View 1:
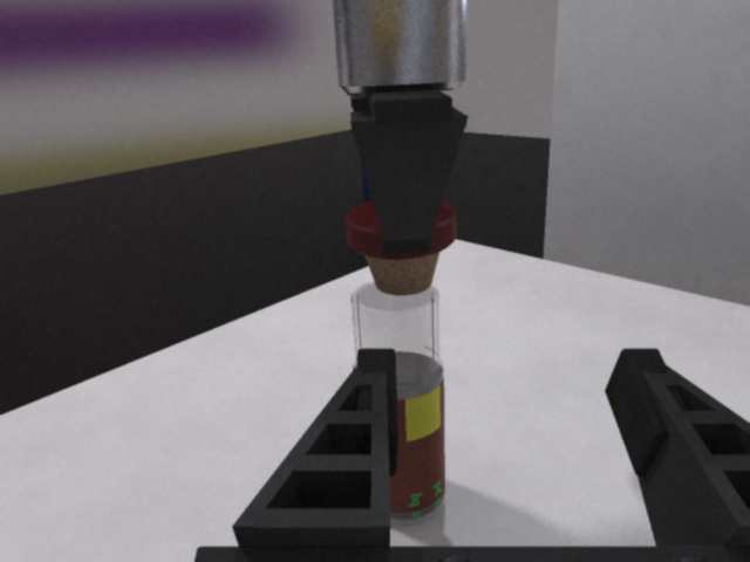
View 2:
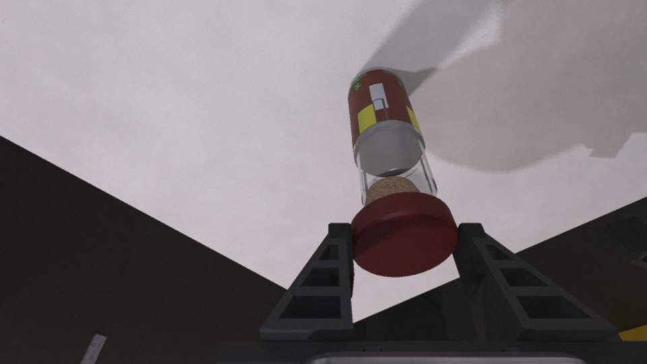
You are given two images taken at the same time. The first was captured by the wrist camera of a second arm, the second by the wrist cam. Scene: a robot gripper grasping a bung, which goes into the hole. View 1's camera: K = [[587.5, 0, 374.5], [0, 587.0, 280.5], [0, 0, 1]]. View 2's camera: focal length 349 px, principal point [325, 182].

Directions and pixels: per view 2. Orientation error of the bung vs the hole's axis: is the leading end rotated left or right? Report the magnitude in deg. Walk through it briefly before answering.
Leading end at [390, 194]
20 mm back along its center line: [401, 232]
If it were straight, that would be at [398, 231]
The difference has a component of 2.5 px right
At about 2.71 px/mm, that's 2.5 / 2.71 = 0.9 mm
Its tail end leans asin(0.9 / 20) = 3° that way, so its leading end points left
Answer: left, 3°

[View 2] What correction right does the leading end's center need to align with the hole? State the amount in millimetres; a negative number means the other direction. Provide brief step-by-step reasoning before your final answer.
Leading end at [390, 194], hole at [399, 197]
Gap along the axis ≈ 2.5 mm
Pushed straight in, it lands at [390, 190]
Its miss has a component of 7.4 px left
Scale that way ≈ 2.39 px/mm
Offset = 7.4 / 2.39 = 3.1 mm
Answer: 3.1

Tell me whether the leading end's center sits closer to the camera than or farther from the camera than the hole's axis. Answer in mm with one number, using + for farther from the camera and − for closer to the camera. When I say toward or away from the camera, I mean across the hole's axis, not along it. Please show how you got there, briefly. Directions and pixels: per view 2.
View 2: leading end at [390, 194], hole at [399, 197]
View 1: leading end at [403, 283], hole at [394, 294]
Let g be the gap along the axis, d the offset away from view 2's camera, and s the offset to the right in view 2
s ≈ -3.1 mm
In view 2 it looks -1.6 mm out along the axis: 0.71 g + 0.7 d + 0.01 s = -1.6
In view 1 it looks 4.1 mm out along the axis: 0.92 g - 0.13 d - 0.38 s = 4.1
Solving: g = 2.5 mm, d = -4.8 mm
Answer: -4.8
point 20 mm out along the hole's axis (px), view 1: [392, 242]
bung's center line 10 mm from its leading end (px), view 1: [402, 258]
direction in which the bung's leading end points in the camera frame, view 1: [0.06, 0.90, 0.42]
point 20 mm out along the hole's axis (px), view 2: [407, 233]
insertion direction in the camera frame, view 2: [0.00, -0.66, 0.75]
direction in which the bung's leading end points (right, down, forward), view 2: [-0.05, -0.67, 0.74]
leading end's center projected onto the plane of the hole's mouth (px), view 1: [403, 289]
